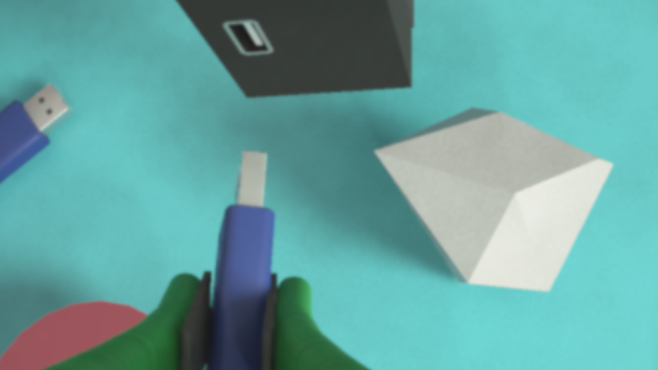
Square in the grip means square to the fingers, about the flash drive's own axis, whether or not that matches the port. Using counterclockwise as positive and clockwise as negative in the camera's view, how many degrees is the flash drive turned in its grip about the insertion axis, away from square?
-9°

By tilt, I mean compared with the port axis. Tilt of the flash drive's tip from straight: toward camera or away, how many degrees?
Away, 7°

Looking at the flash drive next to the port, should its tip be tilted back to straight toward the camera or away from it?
Its tip should be tilted back toward the camera.

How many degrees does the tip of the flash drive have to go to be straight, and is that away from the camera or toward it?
7°, toward the camera

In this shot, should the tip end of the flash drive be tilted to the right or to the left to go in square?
It should be tilted to the left.

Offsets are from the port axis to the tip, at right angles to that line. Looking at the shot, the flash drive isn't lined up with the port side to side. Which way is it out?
Right

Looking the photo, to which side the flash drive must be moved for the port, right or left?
Left

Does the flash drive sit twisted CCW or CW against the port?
It sits twisted 23° CW.

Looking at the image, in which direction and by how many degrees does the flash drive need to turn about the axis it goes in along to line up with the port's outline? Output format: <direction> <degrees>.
counterclockwise 23
